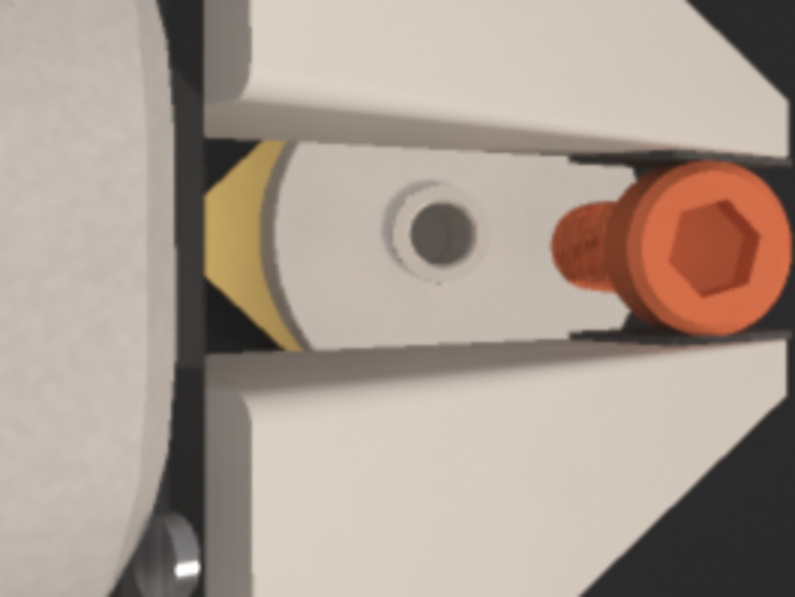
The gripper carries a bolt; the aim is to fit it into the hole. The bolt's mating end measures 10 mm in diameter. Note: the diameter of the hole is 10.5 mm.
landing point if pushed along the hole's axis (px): (439, 245)
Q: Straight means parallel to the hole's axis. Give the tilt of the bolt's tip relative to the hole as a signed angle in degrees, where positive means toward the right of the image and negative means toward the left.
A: +1.7°
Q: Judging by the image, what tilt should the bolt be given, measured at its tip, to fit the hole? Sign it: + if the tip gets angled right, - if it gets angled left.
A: -1.7°
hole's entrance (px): (442, 233)
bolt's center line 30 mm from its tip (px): (681, 247)
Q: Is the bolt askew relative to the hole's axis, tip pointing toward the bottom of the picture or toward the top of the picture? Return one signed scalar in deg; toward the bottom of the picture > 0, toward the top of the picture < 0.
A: -0.1
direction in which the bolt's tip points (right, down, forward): [-0.35, -0.03, 0.93]
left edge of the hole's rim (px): (410, 233)
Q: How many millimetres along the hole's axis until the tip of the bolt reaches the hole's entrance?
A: Hard to tell from nearly end-on: probably 78 to 103 mm. A look from the side would help.
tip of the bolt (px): (591, 246)
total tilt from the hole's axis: 1.7°
